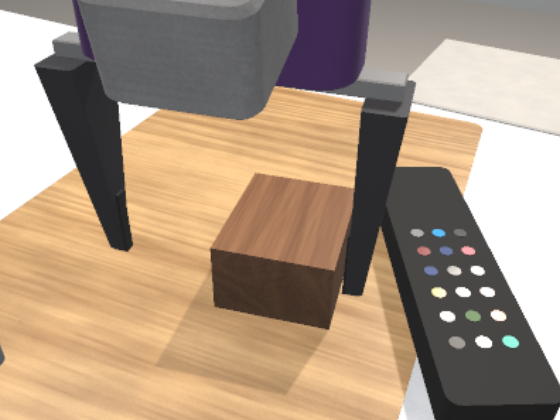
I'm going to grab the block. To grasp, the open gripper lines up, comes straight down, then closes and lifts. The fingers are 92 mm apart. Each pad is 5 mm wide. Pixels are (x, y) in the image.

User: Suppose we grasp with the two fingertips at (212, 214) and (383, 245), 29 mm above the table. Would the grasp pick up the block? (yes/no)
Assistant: yes
